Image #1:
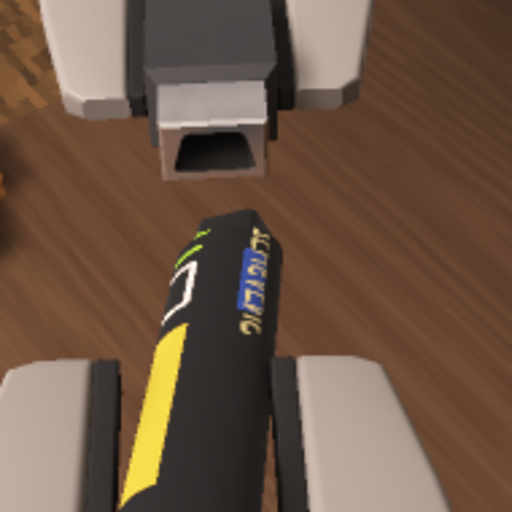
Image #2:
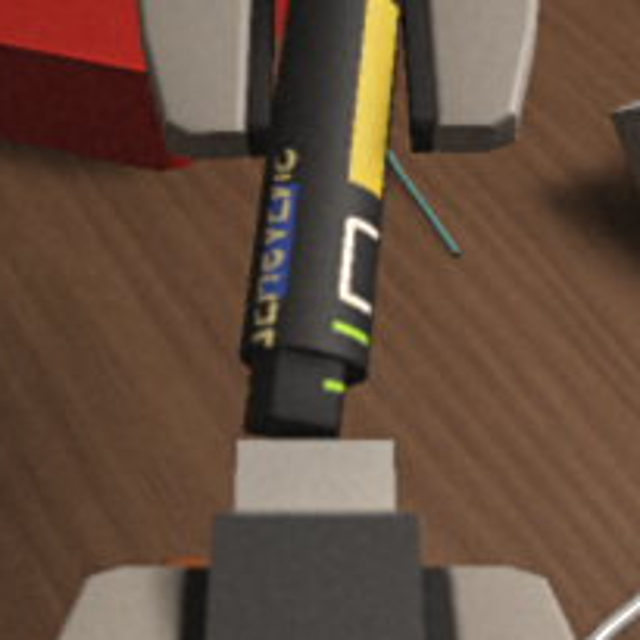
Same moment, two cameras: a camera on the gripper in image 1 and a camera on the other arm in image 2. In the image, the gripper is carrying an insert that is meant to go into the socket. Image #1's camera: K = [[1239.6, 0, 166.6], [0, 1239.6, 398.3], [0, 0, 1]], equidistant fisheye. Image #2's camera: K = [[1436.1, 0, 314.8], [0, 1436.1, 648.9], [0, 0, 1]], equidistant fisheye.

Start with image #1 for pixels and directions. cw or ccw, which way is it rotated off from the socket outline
ccw
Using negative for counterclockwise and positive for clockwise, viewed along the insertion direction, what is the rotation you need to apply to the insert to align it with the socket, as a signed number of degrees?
+16°
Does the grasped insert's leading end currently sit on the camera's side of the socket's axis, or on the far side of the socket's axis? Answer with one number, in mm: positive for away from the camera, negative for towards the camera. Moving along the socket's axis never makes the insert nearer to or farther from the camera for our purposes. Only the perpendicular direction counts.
5
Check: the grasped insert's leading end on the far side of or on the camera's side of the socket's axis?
far side
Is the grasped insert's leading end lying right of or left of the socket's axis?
right
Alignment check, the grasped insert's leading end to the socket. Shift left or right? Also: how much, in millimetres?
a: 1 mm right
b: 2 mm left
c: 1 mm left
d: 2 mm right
b
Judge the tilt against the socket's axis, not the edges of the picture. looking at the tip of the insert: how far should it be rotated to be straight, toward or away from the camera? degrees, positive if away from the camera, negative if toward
-16°
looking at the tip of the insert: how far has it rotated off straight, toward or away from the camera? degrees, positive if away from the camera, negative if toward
+16°
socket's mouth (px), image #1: (214, 152)
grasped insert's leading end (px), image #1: (233, 233)
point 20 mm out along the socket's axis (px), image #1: (219, 285)
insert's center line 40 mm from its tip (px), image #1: (196, 469)
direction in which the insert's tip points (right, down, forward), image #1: [0.12, -0.57, 0.81]
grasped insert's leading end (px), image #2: (296, 432)
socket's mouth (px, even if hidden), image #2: (315, 469)
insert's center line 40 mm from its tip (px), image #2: (339, 53)
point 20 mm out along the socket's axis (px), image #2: (315, 287)
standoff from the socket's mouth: 8 mm
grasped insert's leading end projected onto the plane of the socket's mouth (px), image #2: (295, 506)
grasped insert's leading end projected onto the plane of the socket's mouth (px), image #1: (230, 185)
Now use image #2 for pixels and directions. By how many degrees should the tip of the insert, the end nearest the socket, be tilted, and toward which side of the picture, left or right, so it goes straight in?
5° to the right
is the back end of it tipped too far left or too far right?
right
